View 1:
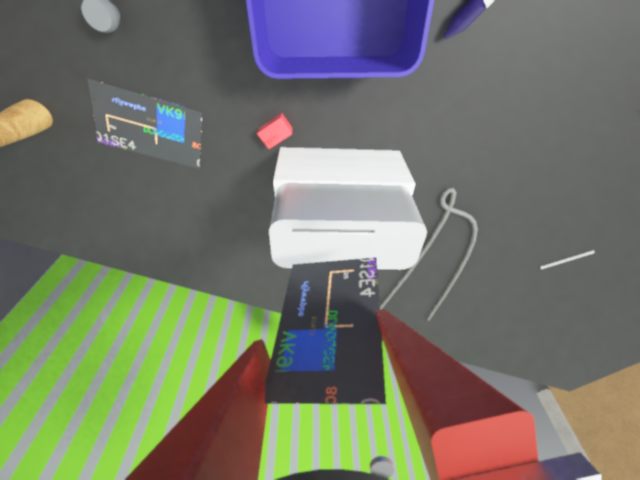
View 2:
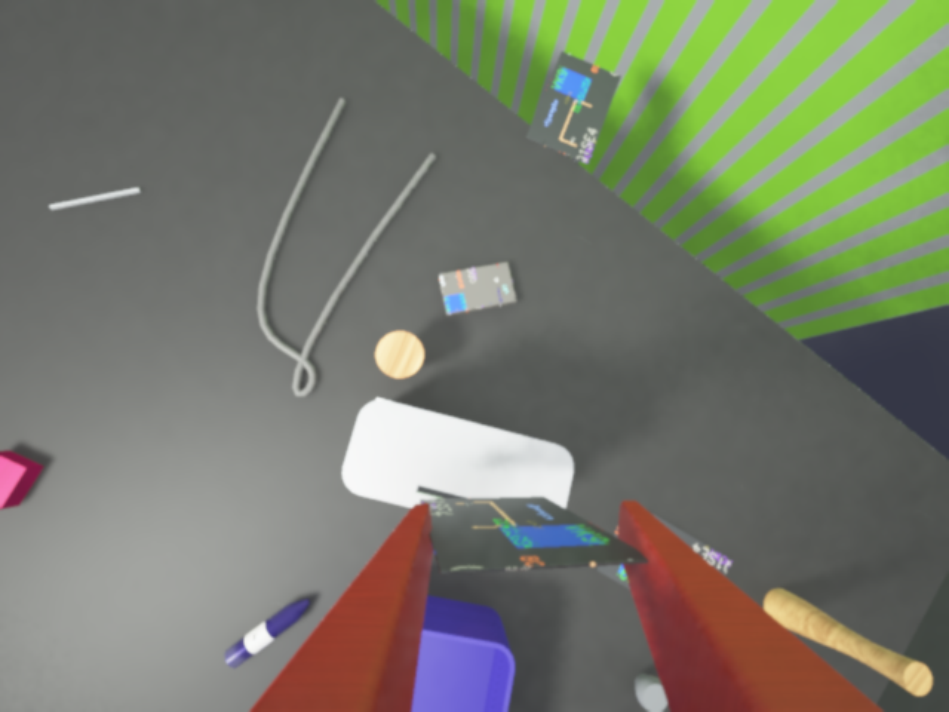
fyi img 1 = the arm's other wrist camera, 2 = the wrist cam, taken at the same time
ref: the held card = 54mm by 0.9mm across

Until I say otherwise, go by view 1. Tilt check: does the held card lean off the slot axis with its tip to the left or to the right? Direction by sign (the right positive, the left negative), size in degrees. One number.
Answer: 6
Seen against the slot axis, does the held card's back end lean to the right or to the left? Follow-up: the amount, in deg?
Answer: left, 6°
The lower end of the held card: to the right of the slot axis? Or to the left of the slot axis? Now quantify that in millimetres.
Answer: left, 0.9 mm
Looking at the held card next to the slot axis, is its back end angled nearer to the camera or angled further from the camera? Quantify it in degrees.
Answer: nearer, 1°
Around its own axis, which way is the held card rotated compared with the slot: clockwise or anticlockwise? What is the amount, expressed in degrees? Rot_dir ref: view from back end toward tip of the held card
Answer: anticlockwise, 14°
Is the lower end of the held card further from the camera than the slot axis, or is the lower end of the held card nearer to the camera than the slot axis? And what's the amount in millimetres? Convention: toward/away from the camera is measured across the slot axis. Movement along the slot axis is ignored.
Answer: further, 5.7 mm
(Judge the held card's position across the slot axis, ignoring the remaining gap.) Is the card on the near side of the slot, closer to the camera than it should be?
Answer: No
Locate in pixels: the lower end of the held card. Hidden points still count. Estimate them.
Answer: (333, 260)
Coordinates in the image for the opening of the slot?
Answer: (333, 231)
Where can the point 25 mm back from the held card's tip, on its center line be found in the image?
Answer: (330, 291)
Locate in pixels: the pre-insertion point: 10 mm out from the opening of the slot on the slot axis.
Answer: (333, 241)
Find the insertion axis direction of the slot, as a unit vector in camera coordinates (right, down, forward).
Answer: [-0.02, -0.66, 0.75]
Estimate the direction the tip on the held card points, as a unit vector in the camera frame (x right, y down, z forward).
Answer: [0.08, -0.66, 0.75]
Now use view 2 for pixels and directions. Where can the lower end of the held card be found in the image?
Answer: (483, 498)
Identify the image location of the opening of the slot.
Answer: (475, 503)
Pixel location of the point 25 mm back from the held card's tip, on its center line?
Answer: (496, 511)
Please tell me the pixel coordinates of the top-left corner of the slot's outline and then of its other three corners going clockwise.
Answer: (418, 485), (532, 513), (531, 520), (416, 492)
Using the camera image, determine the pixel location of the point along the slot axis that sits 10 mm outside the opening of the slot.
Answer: (476, 506)
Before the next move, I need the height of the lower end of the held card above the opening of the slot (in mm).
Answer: 22.4 mm
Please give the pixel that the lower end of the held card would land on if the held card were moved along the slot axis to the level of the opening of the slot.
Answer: (478, 491)
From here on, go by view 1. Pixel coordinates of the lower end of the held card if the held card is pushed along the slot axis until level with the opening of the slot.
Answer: (332, 237)
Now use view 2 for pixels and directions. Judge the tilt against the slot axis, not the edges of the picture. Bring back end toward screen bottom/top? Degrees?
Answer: Toward screen top, 2°
